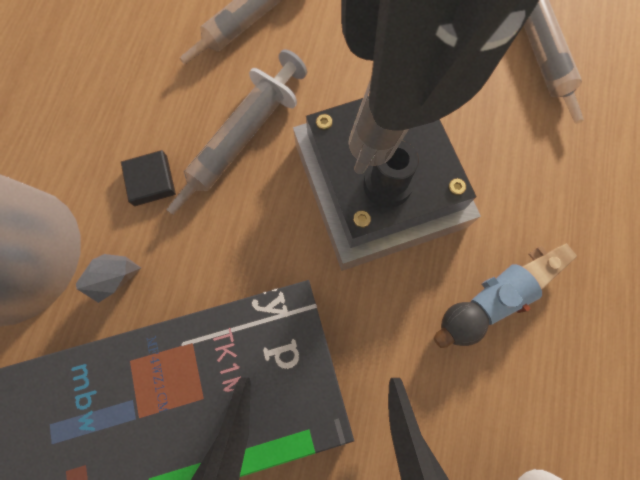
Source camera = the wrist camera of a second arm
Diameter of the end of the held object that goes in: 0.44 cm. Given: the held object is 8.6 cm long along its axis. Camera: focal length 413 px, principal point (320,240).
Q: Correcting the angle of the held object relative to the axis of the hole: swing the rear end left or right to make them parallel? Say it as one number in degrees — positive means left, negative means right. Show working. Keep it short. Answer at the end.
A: Tip at (359,168)
20 mm back along its center line: (374,138)
If it were straight, that would be at (365,135)
The difference has a component of 9.1 px right
At about 3.88 px/mm, that's 9.1 / 3.88 = 2.3 mm
Its rear end leans asin(2.3 / 20) = 7° that way, so its tip points left
Answer: +7
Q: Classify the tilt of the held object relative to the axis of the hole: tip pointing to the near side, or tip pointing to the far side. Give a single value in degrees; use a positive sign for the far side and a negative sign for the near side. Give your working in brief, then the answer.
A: Tip at (359,168)
20 mm back along its center line: (374,138)
If it were straight, that would be at (365,135)
The difference has a component of 0.1 px to the near side
At about 3.5 px/mm, that's 0.1 / 3.5 = 0.0 mm
Its rear end leans asin(0.0 / 20) = 0° that way
Answer: 0
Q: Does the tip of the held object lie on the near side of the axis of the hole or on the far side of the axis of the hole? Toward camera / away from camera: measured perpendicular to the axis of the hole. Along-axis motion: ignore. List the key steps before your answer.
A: Tip at (359,168), hole at (397,158)
Gap along the axis ≈ 1.7 mm
Pushed straight in, it lands at (359,171)
Its miss has a component of 21.4 px to the near side
Scale that way ≈ 2.96 px/mm
Offset = 21.4 / 2.96 = 7.2 mm
Answer: near side
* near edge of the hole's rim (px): (394,169)
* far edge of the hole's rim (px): (400,147)
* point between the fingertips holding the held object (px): (402,85)
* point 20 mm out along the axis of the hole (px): (409,124)
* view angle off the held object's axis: 25°
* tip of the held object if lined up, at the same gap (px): (398,156)
